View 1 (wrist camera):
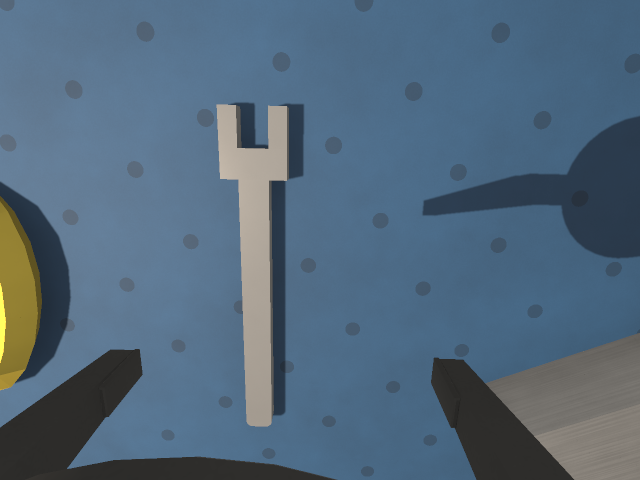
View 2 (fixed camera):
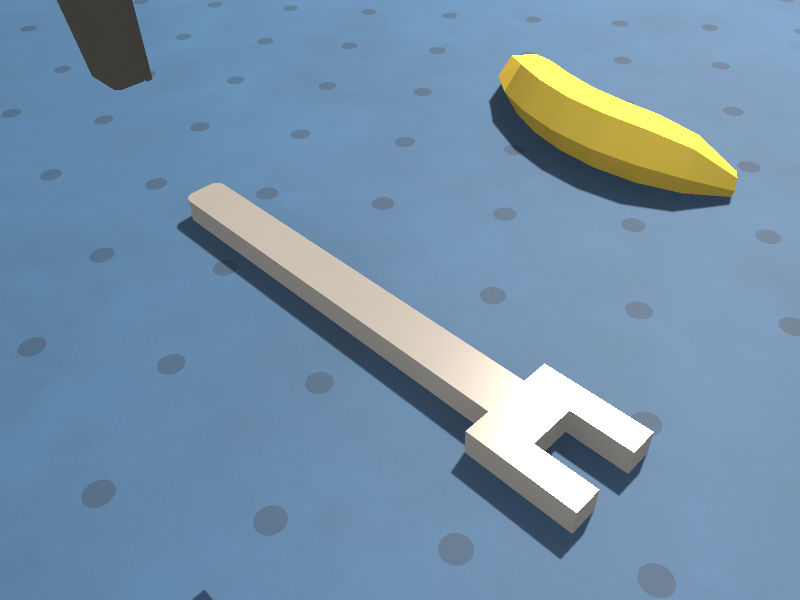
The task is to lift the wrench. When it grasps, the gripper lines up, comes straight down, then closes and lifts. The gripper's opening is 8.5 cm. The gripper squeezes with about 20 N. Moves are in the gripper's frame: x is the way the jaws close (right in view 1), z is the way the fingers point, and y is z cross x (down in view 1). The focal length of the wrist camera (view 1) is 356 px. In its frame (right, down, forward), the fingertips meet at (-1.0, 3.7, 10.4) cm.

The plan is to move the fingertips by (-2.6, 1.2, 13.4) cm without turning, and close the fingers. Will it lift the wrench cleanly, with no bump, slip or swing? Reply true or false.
true
